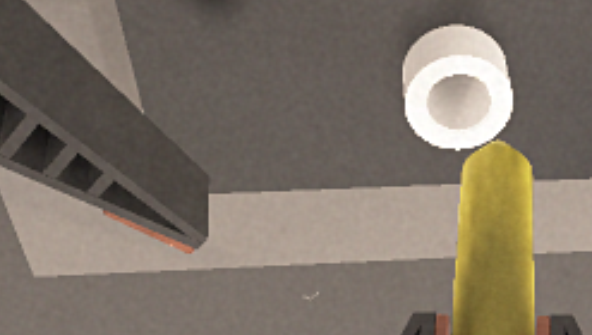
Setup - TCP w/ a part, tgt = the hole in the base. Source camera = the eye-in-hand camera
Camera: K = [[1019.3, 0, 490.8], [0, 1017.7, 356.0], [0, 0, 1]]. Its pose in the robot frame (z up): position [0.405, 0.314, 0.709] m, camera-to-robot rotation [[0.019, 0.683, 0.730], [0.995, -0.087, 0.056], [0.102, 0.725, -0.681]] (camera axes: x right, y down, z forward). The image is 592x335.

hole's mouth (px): [459, 104]
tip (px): [497, 150]
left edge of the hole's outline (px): [427, 109]
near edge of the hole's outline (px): [454, 75]
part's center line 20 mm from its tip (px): [495, 230]
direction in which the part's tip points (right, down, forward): [0.02, -0.73, 0.69]
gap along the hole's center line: 17.7 mm
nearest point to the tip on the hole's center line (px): [467, 164]
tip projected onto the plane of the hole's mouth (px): [486, 90]
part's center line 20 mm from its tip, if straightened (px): [512, 230]
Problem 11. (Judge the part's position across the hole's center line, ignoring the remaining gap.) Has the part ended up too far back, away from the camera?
No
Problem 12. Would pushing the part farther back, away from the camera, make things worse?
No
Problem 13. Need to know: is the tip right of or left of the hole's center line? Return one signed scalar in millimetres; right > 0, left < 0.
+5.1
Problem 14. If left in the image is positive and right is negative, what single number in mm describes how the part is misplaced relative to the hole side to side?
-5.1 mm
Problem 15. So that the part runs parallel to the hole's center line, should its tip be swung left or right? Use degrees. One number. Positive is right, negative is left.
-7
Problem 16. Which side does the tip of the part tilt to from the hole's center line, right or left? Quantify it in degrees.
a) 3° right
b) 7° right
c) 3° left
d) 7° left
b
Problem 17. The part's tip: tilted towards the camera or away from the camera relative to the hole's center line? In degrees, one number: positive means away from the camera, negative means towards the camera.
+1
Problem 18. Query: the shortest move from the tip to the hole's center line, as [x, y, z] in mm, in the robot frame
[2.3, -4.9, 0.0]
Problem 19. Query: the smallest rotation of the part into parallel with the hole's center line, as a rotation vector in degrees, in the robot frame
[-7, 0, 0]
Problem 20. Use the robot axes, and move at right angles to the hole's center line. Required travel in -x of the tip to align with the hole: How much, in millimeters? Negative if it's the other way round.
-2.3
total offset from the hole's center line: 5.4 mm
